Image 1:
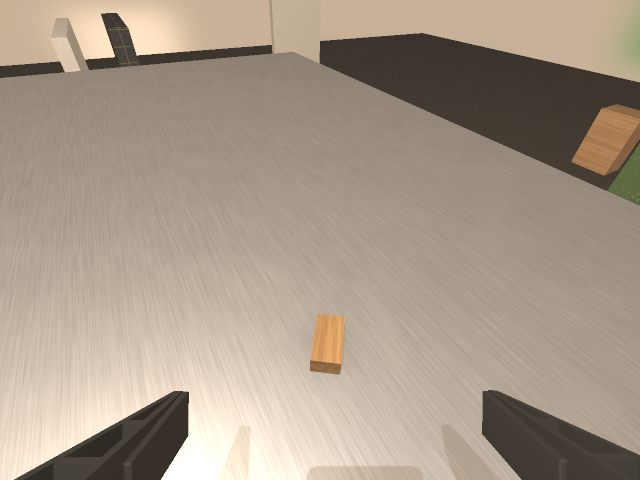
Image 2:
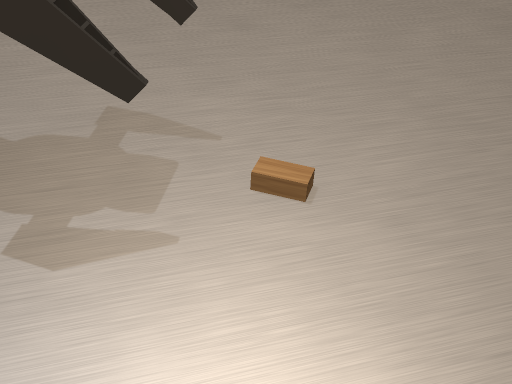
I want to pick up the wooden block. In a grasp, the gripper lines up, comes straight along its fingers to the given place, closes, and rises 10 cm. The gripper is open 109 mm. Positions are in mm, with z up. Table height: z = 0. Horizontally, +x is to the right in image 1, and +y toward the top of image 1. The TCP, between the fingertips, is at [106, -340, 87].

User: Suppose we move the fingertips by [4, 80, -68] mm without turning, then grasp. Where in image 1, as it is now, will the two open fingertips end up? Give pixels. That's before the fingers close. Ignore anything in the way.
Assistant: [254, 332] and [411, 332]

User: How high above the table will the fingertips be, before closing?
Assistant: 19 mm

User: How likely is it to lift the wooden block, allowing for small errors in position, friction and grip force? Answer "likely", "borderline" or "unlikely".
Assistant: borderline
